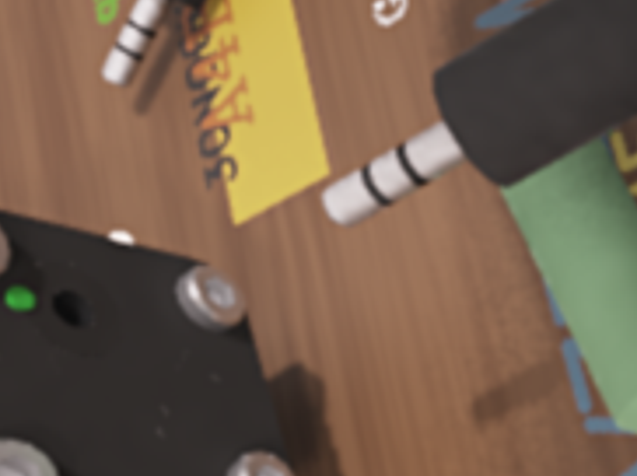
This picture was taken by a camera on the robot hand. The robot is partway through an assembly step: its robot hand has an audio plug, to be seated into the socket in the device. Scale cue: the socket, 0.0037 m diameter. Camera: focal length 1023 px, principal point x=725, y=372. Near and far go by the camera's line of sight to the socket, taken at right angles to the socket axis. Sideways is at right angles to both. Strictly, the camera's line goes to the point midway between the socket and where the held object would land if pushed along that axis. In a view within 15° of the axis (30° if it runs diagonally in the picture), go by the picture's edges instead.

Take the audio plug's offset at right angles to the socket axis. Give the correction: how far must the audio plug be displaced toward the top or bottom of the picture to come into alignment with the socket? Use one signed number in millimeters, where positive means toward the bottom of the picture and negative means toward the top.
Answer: -5.1 mm
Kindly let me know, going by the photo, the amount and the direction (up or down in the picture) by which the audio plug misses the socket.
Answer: Down, 5.1 mm
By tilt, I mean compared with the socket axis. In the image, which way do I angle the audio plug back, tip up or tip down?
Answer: Tip down
